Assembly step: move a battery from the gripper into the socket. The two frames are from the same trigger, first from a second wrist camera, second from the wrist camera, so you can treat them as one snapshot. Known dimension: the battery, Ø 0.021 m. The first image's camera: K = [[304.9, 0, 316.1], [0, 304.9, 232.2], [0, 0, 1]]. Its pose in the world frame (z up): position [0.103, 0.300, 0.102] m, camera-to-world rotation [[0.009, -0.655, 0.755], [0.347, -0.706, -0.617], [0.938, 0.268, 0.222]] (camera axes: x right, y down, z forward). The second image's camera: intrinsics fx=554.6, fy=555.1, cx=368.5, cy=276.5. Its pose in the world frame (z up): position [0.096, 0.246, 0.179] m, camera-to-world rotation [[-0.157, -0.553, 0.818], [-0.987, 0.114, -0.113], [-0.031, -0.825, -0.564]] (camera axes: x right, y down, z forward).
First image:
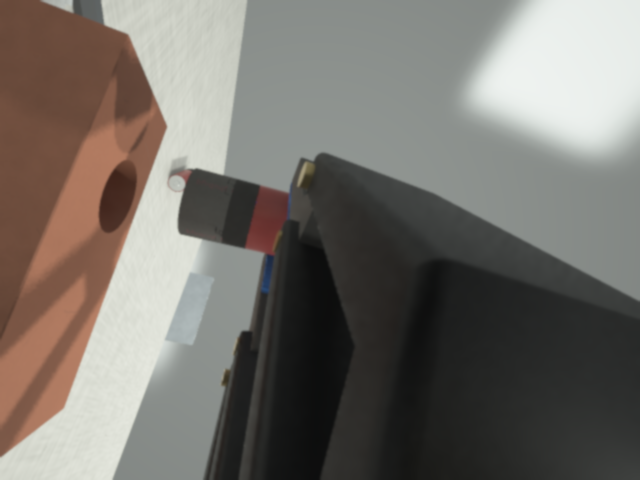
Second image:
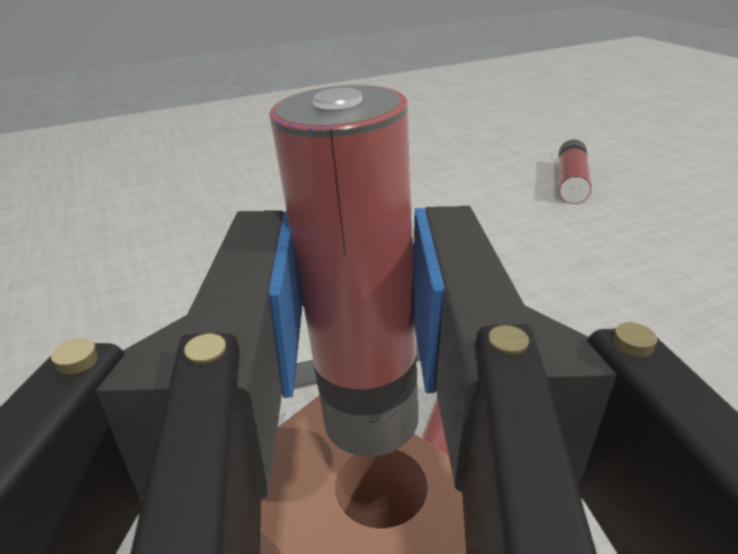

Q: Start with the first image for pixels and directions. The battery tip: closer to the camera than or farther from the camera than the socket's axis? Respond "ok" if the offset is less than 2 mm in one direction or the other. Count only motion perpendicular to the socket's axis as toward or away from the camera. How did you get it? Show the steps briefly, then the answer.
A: The first image: leading end at [188, 201], socket at [119, 196]
The second image: leading end at [371, 418], socket at [381, 485]
Let g be the gap along the axis, d the offset away from the first image's camera, and s the offset downward in the first image
s ≈ -4.1 mm
In the first image it looks 17.2 mm out along the axis: 0.94 g + 0.35 d + 0.01 s = 17.2
In the second image it looks -1.7 mm across the axis (right is positive): 0.54 d + 0.84 s = -1.7
Solving: g = 17.1 mm, d = 3.2 mm
Answer: Farther
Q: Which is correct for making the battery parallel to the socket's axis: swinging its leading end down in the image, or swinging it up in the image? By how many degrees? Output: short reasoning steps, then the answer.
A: Leading end at [188, 201]
20 mm back along its center line: [253, 217]
If it were straight, that would be at [252, 219]
The difference has a component of 2.3 px up in the image
At about 3.12 px/mm, that's 2.3 / 3.12 = 0.7 mm
Its tail end leans asin(0.7 / 20) = 2° that way, so its leading end points down in the image
Answer: Up, 2°
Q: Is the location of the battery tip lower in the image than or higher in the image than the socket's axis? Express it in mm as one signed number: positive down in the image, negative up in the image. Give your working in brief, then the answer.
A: Leading end at [188, 201], socket at [119, 196]
Gap along the axis ≈ 17.2 mm
Pushed straight in, it lands at [128, 184]
Its miss has a component of 14.2 px up in the image
Scale that way ≈ 3.46 px/mm
Offset = 14.2 / 3.46 = 4.1 mm
Answer: -4.1
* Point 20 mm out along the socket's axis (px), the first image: [192, 216]
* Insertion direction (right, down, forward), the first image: [-0.94, -0.27, -0.22]
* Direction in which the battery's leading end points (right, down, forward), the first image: [-0.95, -0.23, -0.20]
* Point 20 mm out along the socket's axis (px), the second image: [379, 427]
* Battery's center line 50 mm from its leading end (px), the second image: [350, 219]
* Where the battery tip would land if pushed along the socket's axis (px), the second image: [373, 467]
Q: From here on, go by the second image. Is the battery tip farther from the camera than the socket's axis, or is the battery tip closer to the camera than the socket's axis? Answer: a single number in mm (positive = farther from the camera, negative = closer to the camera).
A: +5.0
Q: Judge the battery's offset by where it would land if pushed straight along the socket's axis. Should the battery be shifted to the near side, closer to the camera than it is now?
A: Yes
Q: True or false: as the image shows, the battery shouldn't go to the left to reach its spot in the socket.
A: True
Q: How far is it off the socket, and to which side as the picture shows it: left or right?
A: 1.7 mm to the left
